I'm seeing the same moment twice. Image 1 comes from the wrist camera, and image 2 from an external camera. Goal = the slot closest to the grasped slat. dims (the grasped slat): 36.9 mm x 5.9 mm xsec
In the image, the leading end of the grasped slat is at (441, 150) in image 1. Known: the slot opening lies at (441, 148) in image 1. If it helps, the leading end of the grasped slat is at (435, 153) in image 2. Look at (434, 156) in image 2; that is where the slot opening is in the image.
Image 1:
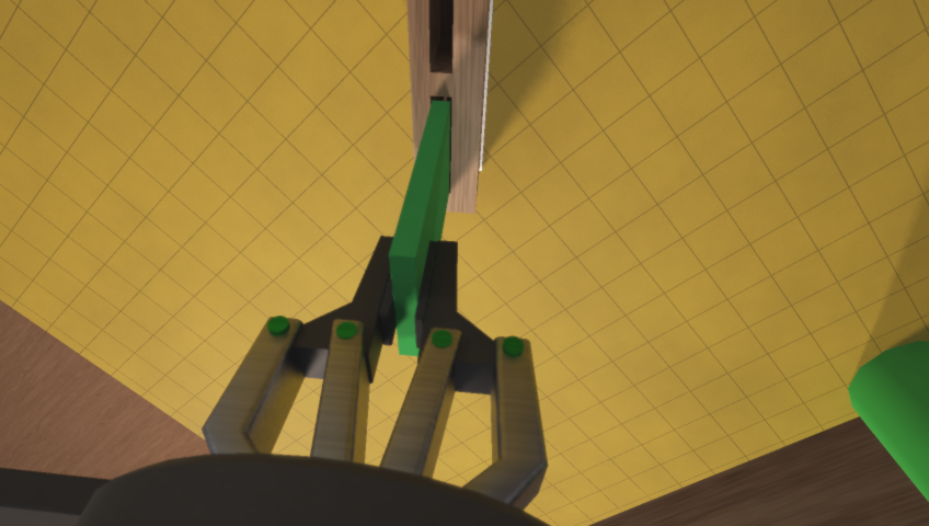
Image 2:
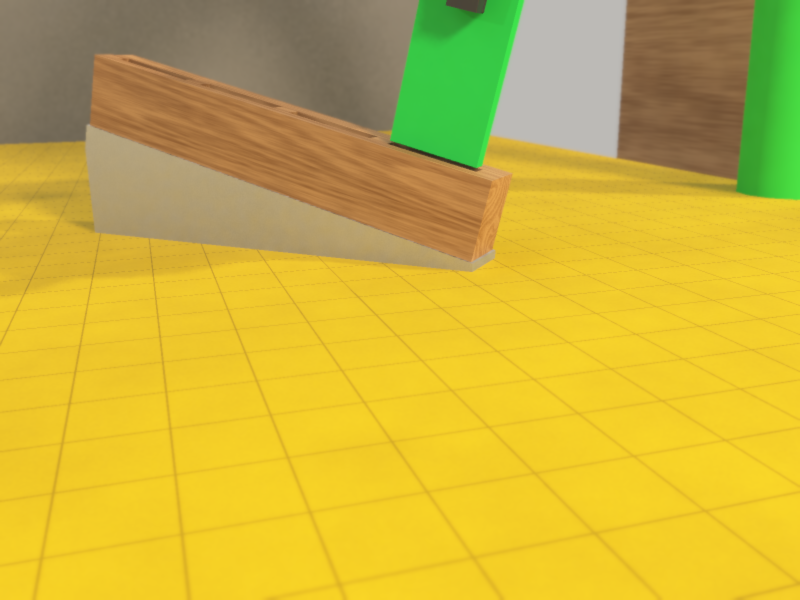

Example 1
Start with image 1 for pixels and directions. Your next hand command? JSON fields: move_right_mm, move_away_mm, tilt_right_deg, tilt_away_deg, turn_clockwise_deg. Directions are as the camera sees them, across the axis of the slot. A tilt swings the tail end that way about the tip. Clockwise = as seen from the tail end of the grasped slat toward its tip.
{"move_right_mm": -0.2, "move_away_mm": -0.1, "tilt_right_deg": 0, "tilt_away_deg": 0, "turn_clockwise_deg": 0}

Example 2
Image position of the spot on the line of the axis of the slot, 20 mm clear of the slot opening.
(434, 180)

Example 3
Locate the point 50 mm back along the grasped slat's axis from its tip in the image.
(420, 244)

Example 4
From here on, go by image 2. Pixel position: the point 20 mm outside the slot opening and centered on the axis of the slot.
(446, 104)

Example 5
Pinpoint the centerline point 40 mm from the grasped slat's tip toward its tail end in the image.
(460, 46)

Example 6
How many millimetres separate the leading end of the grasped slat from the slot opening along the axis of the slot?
1.2 mm

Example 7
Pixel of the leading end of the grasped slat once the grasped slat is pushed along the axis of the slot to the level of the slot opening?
(434, 156)

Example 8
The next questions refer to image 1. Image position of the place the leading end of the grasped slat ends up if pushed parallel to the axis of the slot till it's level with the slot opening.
(441, 148)
